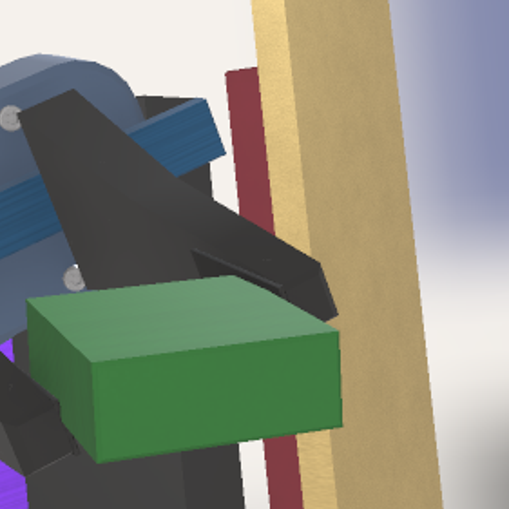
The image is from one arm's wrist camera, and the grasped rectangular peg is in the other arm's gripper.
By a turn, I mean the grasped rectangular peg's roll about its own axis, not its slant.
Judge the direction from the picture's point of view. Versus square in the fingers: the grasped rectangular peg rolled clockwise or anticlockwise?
Clockwise

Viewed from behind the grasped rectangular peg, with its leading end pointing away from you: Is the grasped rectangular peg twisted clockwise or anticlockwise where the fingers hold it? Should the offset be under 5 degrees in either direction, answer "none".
Anticlockwise

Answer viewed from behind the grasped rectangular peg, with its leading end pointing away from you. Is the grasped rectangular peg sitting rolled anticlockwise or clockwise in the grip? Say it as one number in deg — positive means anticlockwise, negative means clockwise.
19
